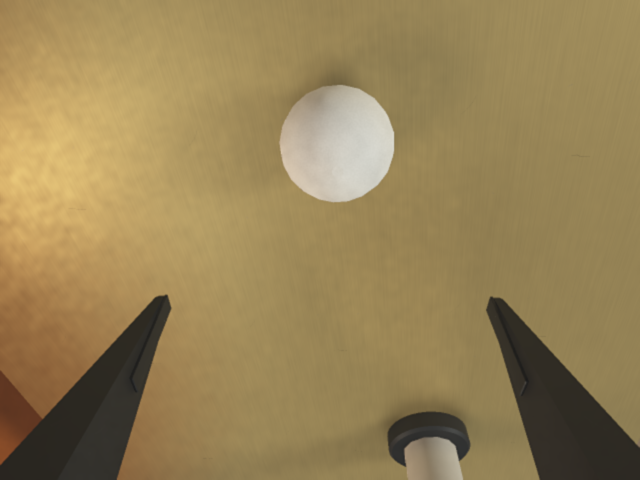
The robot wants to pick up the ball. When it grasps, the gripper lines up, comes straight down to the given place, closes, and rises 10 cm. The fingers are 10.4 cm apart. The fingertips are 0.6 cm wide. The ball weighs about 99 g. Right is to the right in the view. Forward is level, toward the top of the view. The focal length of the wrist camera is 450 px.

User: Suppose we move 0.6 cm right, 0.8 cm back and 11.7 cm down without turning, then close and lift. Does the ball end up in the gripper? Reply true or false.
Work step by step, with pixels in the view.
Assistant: Open fingertips: (244, 163) and (434, 163)
Their height above the table: 6.3 cm
Way in: clear.
The fingers overlap it by 0.6 cm from their tips.
They meet a corner or a slope.
That's too steep for friction to hold.
Answer: false
